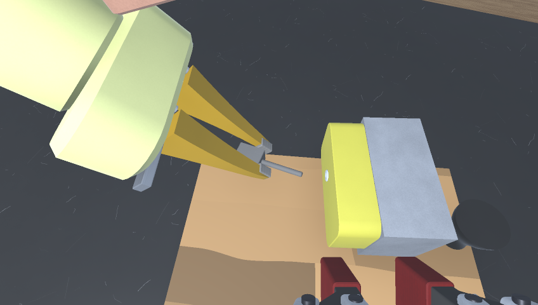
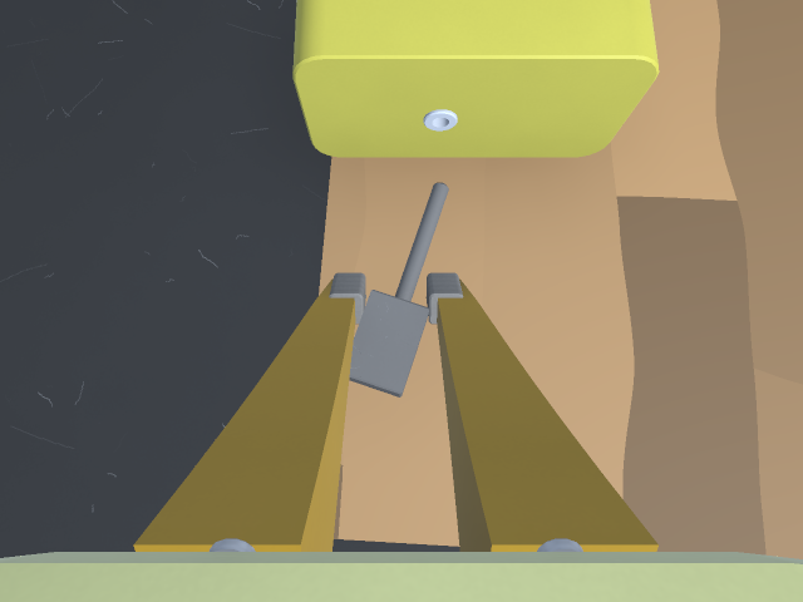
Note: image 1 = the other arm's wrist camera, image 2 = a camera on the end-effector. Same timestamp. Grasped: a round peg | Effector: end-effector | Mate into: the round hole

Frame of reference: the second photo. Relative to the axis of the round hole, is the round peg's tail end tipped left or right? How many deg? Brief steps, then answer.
Tip at (441, 185)
50 mm back along its center line: (388, 339)
If it were straight, that would be at (445, 348)
The difference has a component of 56.6 px left
At about 3.54 px/mm, that's 56.6 / 3.54 = 16.0 mm
Its tail end leans asin(16.0 / 50) = 19° that way, so its tip points right
Answer: 19 degrees left
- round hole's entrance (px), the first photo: (325, 175)
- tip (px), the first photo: (302, 174)
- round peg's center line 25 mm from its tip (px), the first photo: (276, 166)
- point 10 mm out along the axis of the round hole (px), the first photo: (314, 175)
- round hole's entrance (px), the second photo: (440, 122)
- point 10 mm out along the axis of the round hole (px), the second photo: (441, 151)
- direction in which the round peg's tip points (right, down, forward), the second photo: [0.32, -0.92, 0.22]
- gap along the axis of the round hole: 21.3 mm
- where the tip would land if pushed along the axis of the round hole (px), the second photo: (440, 122)
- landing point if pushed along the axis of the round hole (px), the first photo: (325, 175)

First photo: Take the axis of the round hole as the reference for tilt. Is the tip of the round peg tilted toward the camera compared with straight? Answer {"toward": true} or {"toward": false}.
{"toward": true}
